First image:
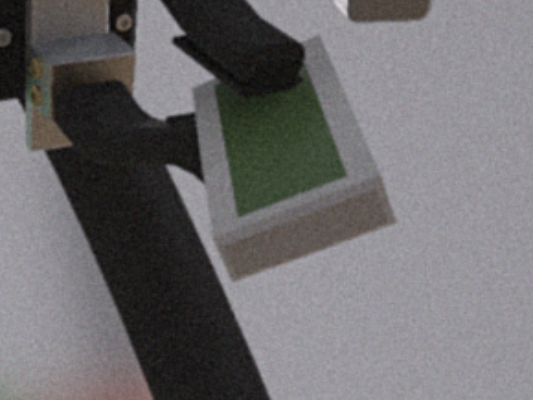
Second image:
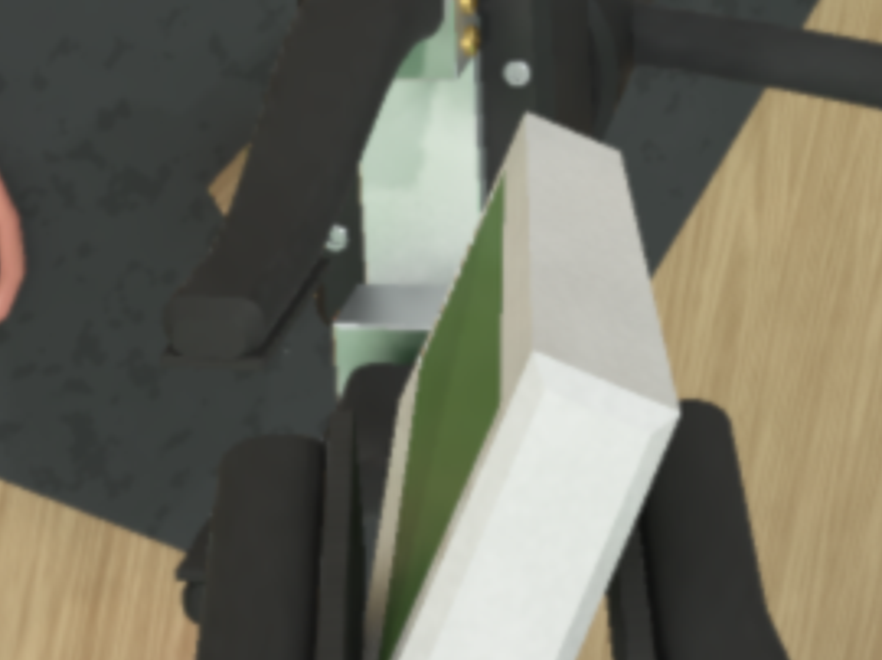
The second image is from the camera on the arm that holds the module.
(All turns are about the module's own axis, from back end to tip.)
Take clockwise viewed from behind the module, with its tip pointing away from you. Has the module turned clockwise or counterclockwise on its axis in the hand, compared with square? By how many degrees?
clockwise, 27°

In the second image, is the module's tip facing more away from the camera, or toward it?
away

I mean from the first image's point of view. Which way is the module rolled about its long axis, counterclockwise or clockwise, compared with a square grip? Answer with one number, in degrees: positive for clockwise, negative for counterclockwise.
-27
